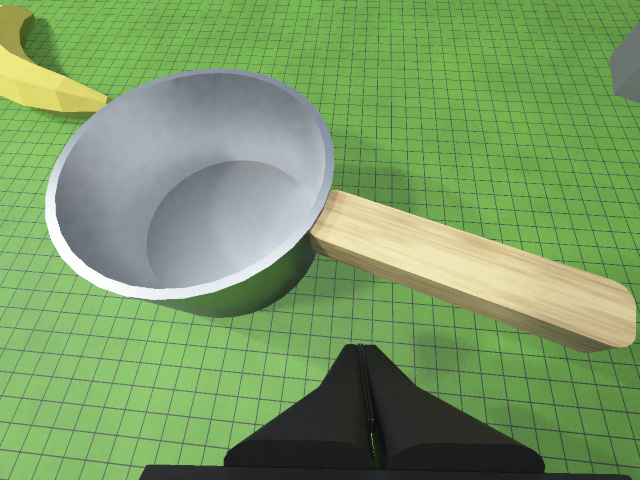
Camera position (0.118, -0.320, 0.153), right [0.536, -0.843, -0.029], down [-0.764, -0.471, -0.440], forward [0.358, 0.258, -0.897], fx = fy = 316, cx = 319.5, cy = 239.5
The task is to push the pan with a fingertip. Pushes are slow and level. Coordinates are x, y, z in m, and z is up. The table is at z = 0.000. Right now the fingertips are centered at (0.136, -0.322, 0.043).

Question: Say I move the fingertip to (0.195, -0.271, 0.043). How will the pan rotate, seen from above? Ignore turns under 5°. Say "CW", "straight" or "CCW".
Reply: CCW
